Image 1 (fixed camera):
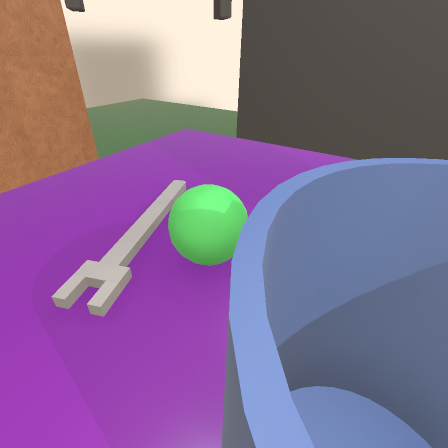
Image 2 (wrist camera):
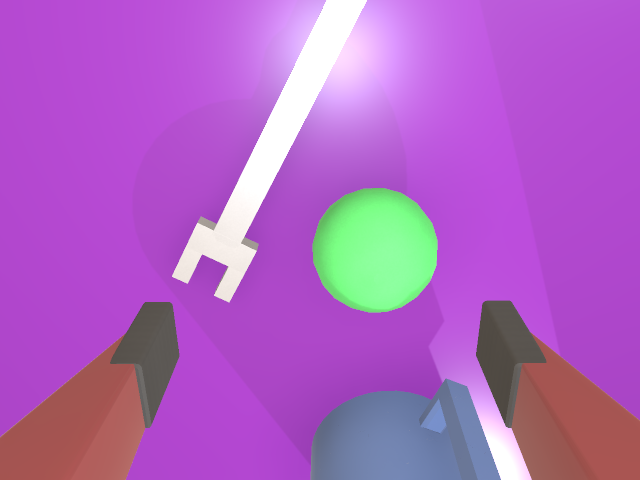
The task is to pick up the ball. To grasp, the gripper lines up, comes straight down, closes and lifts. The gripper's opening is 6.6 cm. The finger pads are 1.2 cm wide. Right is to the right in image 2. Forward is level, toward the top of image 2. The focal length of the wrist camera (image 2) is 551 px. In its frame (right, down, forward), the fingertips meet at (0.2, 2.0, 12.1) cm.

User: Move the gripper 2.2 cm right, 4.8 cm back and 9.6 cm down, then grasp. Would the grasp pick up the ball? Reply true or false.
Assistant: false
